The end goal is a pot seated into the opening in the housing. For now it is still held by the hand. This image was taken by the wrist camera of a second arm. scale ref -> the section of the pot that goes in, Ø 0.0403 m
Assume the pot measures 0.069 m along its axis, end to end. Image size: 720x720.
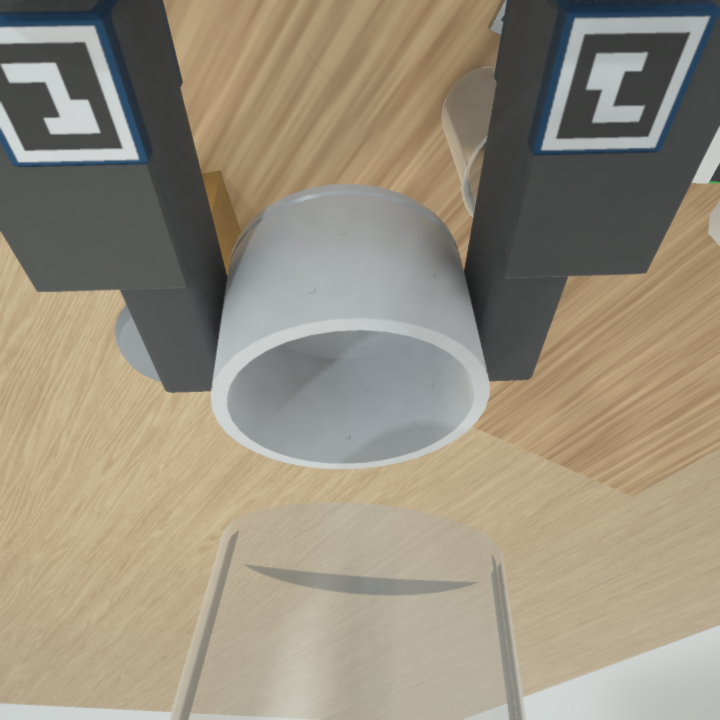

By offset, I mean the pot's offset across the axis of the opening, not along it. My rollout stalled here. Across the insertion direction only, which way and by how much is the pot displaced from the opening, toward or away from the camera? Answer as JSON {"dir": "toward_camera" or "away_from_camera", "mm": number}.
{"dir": "toward_camera", "mm": 2.3}
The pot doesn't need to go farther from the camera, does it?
Yes, it does.
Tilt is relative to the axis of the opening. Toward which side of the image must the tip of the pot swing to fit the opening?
Left
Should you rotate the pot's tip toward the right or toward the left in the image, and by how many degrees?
Toward the left, 7°
